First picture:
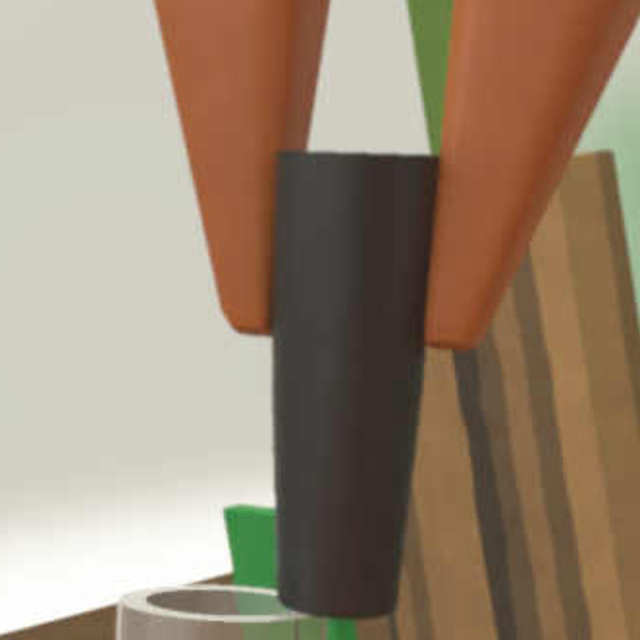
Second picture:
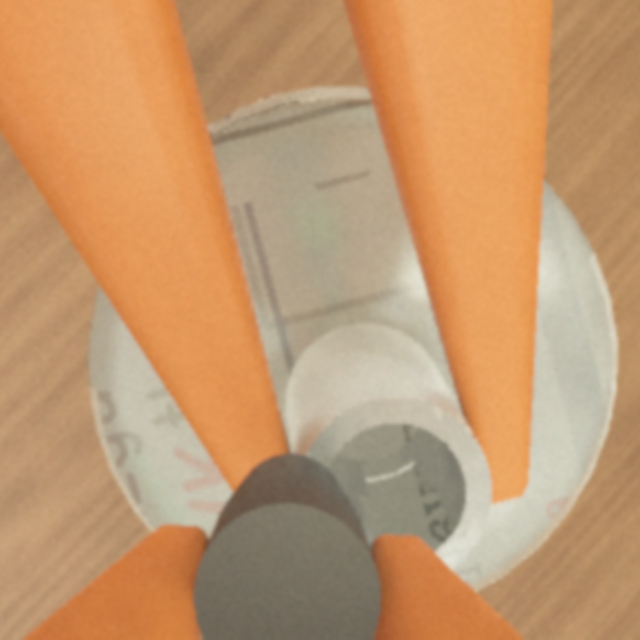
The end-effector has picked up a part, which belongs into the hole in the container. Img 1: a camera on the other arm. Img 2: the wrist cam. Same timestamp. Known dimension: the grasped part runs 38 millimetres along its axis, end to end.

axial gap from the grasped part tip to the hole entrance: 0.7 mm
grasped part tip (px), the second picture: (290, 508)
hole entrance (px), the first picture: (221, 602)
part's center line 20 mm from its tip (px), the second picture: (288, 550)
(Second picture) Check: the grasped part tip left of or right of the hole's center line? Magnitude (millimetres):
9.7 mm left
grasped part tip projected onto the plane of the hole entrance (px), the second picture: (290, 506)
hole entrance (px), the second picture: (395, 493)
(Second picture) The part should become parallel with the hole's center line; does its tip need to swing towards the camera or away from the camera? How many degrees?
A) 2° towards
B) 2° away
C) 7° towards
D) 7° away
C
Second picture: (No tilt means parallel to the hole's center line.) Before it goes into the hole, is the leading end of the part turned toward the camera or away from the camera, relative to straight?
away
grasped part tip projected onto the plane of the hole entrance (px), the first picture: (336, 609)
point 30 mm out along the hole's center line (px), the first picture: (233, 251)
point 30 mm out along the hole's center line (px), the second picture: (430, 602)
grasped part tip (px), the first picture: (336, 601)
